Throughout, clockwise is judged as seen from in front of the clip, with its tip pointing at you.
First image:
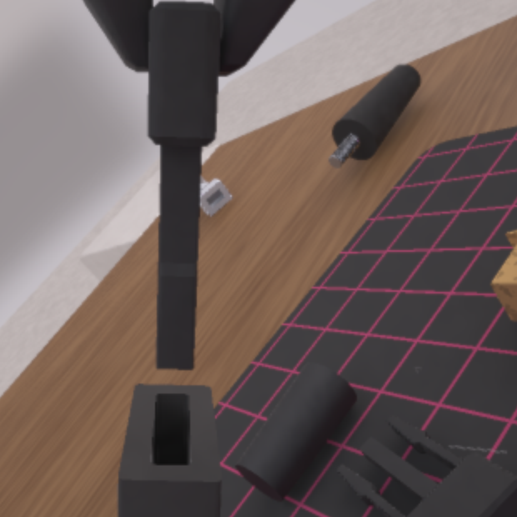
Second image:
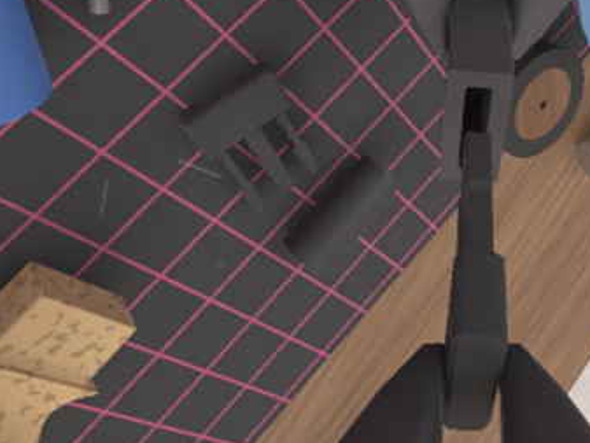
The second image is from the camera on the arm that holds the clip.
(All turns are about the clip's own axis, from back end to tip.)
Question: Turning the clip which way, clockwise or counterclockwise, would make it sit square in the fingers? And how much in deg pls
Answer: clockwise, 4°
